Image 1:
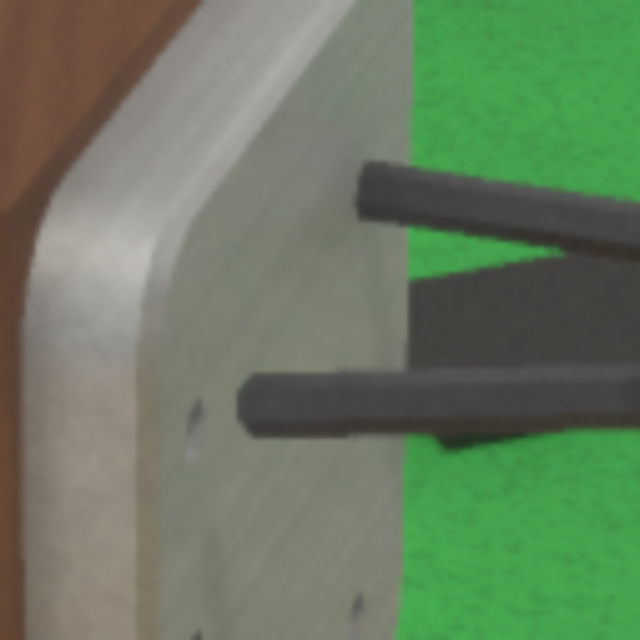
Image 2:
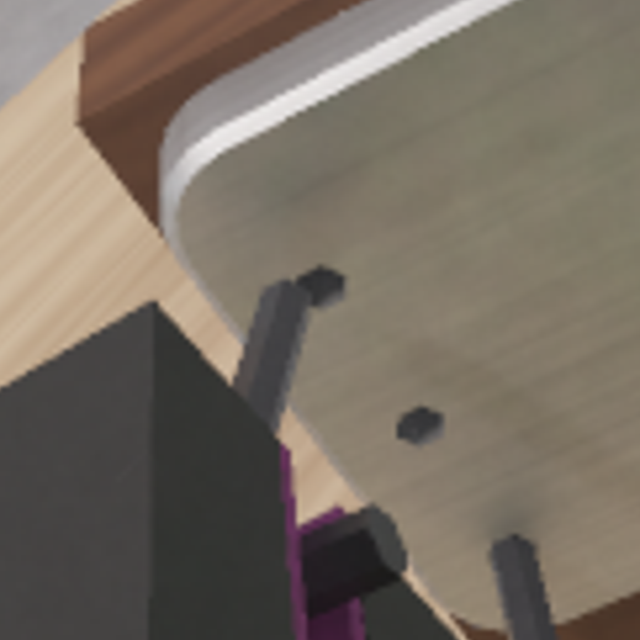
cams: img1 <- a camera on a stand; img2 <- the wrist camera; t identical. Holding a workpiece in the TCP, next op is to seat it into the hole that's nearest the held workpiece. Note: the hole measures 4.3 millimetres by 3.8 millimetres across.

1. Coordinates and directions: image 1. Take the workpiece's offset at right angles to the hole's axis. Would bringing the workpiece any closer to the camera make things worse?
Yes

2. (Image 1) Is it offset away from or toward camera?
Toward

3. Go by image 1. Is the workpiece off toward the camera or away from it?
toward

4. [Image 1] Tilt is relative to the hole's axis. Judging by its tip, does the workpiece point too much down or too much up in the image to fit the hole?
down

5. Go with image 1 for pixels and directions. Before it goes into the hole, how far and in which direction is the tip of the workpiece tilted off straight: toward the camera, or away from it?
11.5° away from the camera

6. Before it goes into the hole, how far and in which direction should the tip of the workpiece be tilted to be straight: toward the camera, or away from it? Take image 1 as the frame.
11.5° toward the camera

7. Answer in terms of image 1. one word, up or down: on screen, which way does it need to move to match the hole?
down
